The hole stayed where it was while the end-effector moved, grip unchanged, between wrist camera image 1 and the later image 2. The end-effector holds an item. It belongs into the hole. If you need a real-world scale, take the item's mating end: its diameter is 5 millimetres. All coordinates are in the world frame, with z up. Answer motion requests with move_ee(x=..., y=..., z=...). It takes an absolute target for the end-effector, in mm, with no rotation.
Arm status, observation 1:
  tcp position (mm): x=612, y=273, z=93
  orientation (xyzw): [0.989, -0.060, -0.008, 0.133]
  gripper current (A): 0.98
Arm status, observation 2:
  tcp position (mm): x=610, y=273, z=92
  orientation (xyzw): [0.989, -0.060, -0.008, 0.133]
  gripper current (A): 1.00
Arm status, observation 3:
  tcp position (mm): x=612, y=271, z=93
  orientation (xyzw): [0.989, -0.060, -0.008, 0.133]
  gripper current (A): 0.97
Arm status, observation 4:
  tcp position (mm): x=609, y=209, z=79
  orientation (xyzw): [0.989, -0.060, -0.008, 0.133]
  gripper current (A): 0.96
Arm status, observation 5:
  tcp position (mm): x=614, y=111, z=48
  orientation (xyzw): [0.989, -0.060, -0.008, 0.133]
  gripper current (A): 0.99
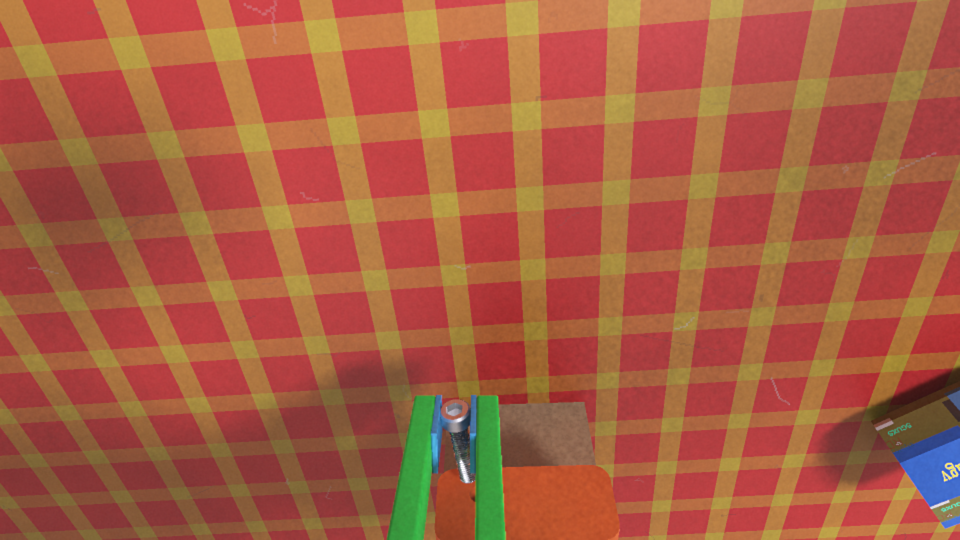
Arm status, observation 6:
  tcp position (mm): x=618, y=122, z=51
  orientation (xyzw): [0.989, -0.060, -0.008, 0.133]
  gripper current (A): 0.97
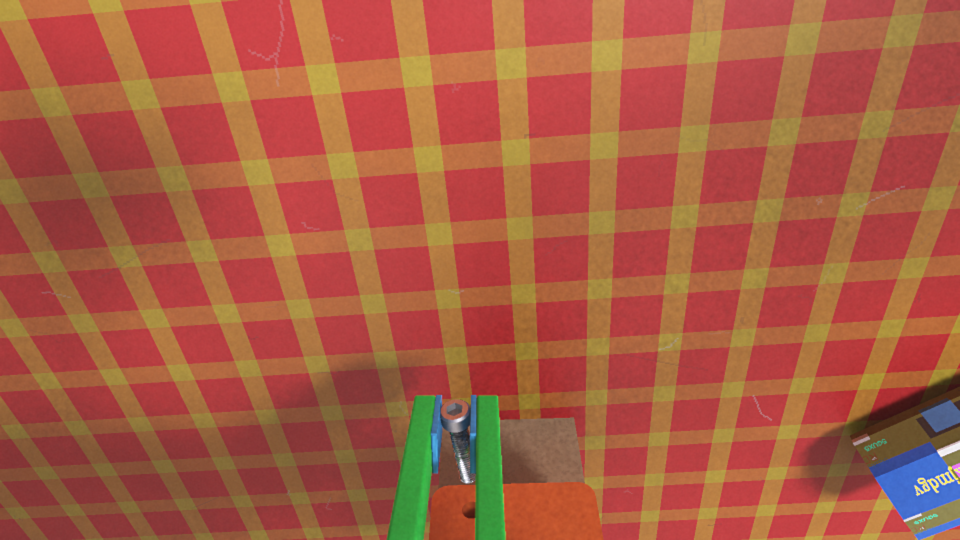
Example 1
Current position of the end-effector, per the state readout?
x=618, y=122, z=51
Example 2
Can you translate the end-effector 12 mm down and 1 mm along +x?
move_ee(x=619, y=122, z=39)
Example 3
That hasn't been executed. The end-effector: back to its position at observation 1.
move_ee(x=612, y=273, z=93)
